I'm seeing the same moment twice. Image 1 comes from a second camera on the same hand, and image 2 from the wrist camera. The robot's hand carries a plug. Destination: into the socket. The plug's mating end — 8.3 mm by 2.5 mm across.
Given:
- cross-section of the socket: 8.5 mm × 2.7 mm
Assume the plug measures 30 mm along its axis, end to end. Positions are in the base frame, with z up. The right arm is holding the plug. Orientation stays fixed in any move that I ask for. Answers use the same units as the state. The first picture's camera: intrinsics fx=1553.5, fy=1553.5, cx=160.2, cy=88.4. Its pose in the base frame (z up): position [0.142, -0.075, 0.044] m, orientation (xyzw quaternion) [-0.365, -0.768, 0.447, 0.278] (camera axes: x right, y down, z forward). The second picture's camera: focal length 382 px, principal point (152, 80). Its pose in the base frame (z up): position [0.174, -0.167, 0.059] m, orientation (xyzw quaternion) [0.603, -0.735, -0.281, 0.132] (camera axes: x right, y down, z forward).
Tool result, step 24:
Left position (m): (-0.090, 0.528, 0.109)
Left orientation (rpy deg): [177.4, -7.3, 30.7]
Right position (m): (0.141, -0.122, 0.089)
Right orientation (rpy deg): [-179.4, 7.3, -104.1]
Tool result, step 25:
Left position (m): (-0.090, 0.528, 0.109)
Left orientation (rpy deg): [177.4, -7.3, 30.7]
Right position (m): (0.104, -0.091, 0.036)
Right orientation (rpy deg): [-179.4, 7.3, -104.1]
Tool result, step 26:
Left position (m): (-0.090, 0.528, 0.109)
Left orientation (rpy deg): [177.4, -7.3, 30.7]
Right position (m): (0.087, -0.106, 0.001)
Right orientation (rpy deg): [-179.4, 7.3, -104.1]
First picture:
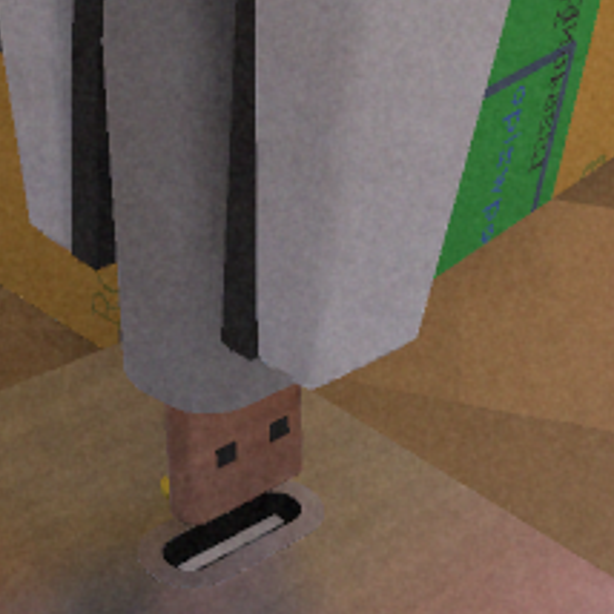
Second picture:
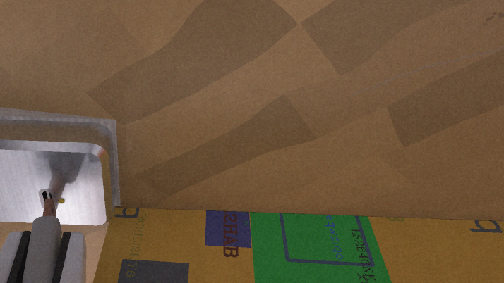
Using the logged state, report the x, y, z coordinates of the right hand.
(0.087, -0.106, 0.001)
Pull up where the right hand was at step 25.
(0.104, -0.091, 0.036)
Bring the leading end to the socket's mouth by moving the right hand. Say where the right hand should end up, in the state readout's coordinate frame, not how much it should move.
(0.088, -0.105, 0.000)
